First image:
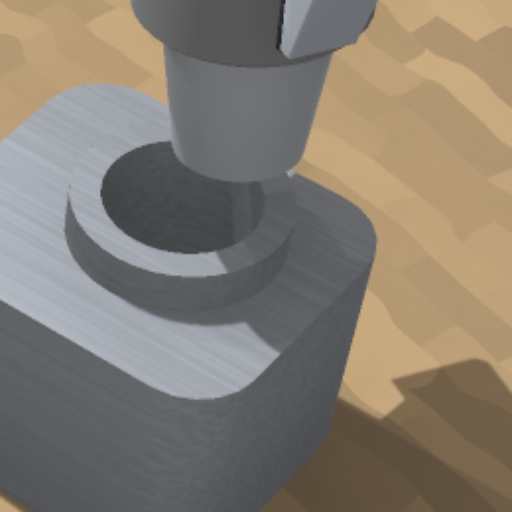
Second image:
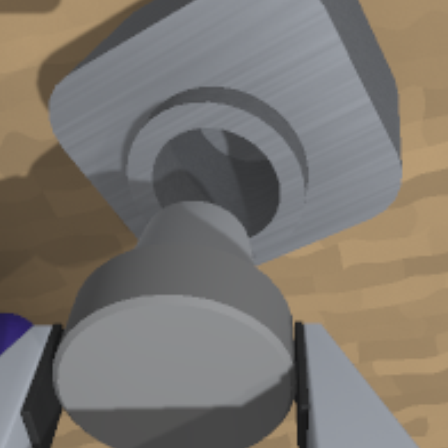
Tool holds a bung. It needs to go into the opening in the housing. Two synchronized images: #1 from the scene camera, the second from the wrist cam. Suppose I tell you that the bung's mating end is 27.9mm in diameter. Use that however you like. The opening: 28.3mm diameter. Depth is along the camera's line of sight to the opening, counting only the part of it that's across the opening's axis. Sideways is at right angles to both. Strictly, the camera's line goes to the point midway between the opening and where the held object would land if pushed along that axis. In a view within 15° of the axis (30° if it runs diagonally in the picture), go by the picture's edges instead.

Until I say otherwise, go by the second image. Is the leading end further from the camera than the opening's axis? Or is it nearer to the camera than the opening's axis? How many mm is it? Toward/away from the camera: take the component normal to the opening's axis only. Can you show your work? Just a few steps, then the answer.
The second image: leading end at [197, 246], opening at [216, 188]
The first image: leading end at [238, 143], opening at [182, 196]
Let g be the gap along the axis, d the offset away from the second image's camera, and s the offset to the right in the second image
s ≈ 0.7 mm
In the second image it looks 12.9 mm out along the axis: 0.52 g + 0.85 d = 12.9
In the first image it looks 10.1 mm out along the axis: 0.73 g + 0.11 d + 0.67 s = 10.1
Solving: g = 12.0 mm, d = 7.8 mm
Answer: 7.8 mm further
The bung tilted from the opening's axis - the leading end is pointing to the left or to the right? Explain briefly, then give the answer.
Leading end at [197, 246]
30 mm back along its center line: [184, 339]
If it were straight, that would be at [160, 339]
The difference has a component of 22.4 px to the right
At about 5.73 px/mm, that's 22.4 / 5.73 = 3.9 mm
Its rear end leans asin(3.9 / 30) = 7° that way, so its leading end points to the left
Answer: Left
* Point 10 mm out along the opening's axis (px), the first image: [190, 153]
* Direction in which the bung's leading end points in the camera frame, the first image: [0.06, 0.72, 0.69]
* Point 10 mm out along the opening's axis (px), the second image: [207, 212]
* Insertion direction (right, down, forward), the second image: [0.05, -0.63, 0.78]
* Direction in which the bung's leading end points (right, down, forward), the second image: [-0.10, -0.63, 0.77]
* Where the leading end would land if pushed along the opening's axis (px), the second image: [208, 217]
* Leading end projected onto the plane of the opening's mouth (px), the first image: [228, 195]
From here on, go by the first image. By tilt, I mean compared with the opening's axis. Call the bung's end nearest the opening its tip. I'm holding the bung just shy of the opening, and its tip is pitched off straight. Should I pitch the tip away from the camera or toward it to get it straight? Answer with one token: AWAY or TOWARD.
AWAY
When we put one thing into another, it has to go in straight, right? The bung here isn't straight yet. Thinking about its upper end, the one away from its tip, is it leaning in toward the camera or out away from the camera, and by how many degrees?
Out away from the camera, 7 degrees.
